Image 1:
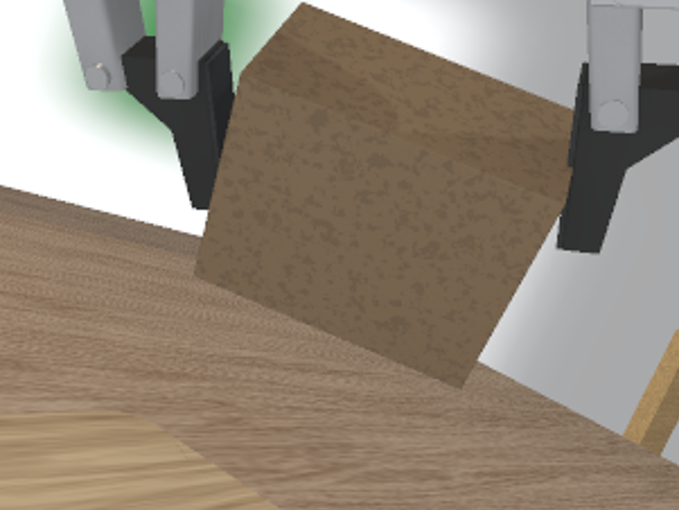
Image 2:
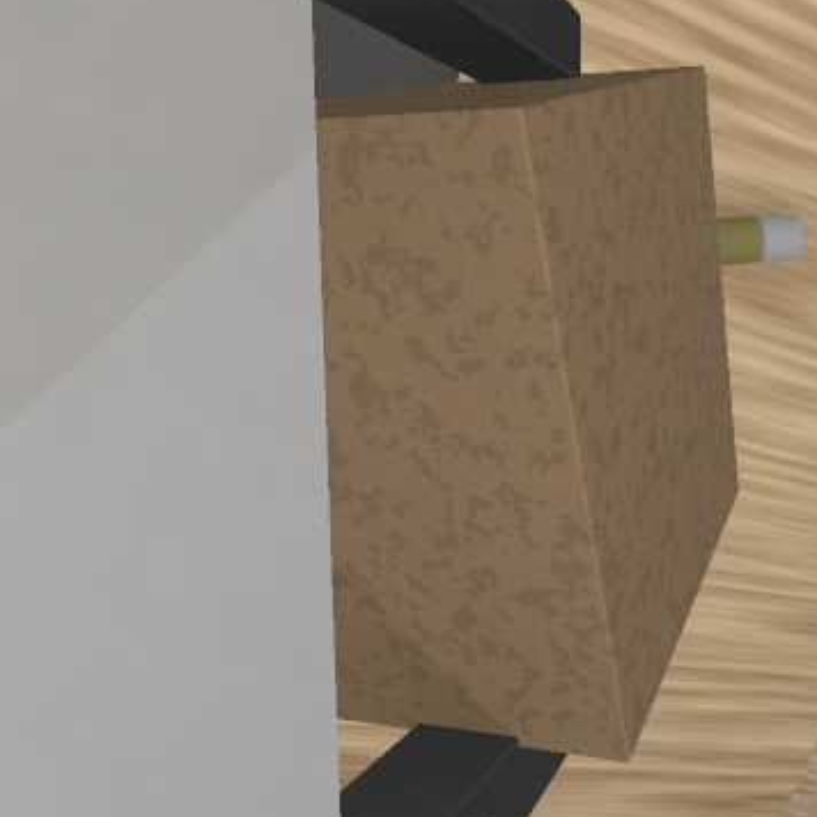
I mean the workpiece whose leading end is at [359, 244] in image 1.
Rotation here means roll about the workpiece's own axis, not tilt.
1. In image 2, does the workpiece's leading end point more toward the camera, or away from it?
away

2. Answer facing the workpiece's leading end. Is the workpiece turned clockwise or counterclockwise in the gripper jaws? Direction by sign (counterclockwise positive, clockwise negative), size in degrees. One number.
-19

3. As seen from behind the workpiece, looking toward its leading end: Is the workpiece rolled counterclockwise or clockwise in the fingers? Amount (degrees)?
counterclockwise, 19°

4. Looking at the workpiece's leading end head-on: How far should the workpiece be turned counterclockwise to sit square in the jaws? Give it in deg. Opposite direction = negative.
19

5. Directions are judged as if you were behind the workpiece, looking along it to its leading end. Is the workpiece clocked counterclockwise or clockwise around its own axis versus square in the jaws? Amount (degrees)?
counterclockwise, 19°
